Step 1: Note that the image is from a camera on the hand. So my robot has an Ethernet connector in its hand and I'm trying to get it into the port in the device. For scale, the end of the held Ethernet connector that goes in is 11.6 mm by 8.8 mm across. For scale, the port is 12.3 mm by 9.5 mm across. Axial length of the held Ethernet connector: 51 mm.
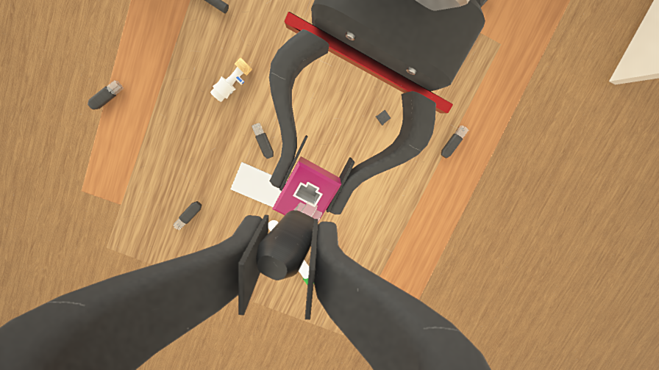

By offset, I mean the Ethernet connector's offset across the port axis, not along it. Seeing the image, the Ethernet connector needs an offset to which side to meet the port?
The left
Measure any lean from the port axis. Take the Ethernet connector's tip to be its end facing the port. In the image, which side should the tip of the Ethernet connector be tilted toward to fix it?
Left
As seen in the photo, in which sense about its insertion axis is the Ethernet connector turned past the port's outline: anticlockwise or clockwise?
anticlockwise
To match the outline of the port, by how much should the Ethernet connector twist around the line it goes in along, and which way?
Clockwise, 6°.
